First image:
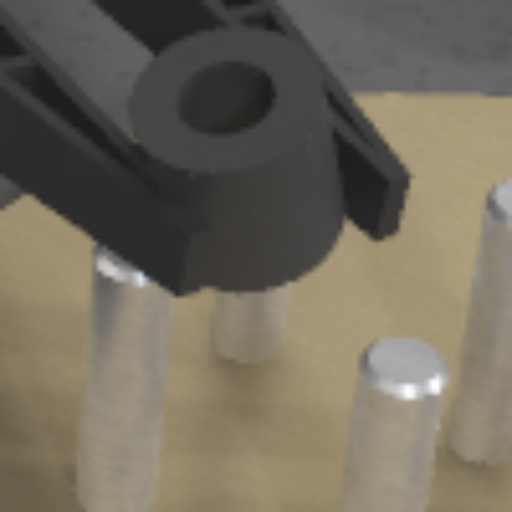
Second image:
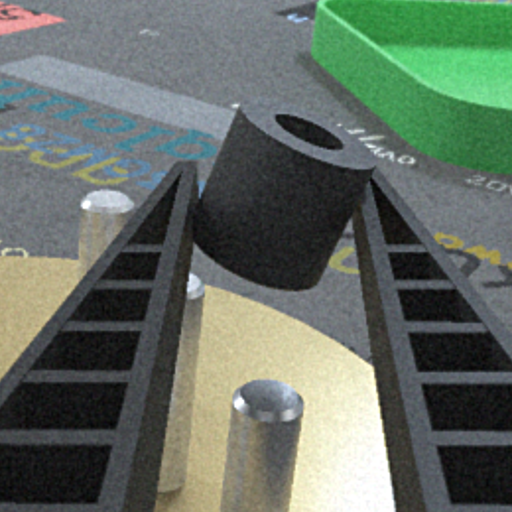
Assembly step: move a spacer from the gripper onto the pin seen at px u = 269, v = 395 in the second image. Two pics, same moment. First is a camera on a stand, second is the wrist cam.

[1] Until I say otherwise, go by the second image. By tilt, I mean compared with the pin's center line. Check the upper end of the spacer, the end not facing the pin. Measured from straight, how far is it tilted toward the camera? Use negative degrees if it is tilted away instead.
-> -2°
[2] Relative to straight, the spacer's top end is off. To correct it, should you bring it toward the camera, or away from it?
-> toward
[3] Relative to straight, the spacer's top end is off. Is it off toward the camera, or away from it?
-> away
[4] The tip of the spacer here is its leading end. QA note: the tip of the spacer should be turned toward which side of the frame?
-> Right
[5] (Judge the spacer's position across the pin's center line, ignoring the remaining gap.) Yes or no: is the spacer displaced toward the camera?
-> No
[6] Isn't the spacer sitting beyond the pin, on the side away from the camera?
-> Yes
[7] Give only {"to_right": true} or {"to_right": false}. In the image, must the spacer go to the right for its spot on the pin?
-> {"to_right": true}
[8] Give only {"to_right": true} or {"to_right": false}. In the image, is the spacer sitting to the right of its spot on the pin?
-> {"to_right": false}
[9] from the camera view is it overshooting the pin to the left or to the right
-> to the left
